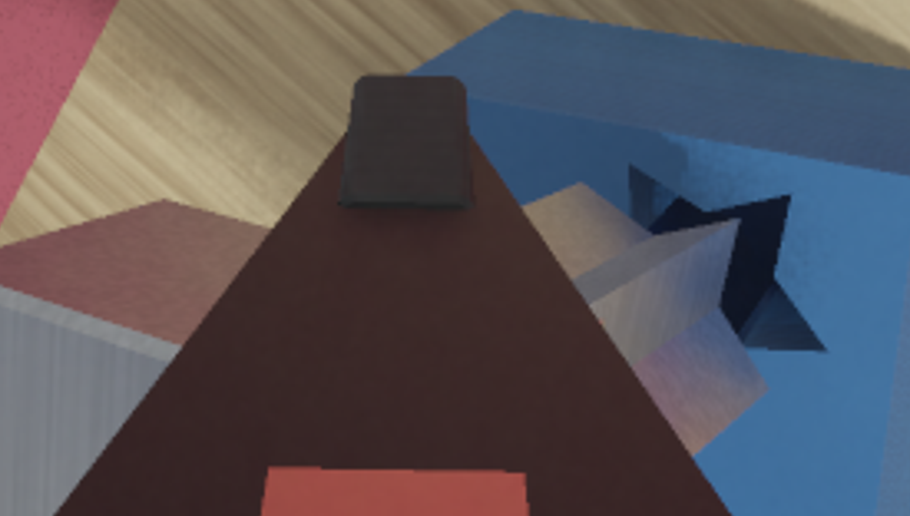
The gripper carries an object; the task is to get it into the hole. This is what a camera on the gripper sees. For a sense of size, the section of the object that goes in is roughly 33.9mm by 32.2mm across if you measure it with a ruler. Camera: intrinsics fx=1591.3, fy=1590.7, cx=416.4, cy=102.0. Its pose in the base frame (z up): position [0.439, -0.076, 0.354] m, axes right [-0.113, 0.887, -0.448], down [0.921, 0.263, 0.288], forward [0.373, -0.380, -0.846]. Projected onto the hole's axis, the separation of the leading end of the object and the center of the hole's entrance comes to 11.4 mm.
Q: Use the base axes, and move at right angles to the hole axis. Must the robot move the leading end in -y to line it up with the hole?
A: no
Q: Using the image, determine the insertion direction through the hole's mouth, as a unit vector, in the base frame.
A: [0.00, 0.00, -1.00]
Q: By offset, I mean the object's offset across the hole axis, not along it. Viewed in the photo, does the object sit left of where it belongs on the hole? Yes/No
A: Yes
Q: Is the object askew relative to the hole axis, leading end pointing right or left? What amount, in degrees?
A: right, 5 degrees
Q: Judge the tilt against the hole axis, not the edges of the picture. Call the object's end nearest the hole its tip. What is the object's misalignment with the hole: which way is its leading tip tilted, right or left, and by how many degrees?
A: Right, 5 degrees
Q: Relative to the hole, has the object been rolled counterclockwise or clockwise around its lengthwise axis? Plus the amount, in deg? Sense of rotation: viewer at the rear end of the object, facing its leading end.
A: 0 degrees
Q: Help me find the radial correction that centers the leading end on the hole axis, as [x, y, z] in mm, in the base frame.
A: [0.2, 3.2, 0.0]
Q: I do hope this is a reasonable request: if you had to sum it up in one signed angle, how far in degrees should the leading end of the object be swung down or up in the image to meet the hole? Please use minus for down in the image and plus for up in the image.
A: +8°
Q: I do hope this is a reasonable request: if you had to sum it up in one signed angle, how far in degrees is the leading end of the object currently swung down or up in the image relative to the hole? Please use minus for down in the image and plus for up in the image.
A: -8°
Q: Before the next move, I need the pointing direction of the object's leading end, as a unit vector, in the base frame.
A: [0.13, 0.11, -0.99]
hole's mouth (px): (699, 282)
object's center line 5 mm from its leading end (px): (631, 319)
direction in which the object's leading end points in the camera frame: [0.52, -0.14, 0.84]
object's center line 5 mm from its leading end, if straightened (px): (634, 325)
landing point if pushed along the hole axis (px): (676, 274)
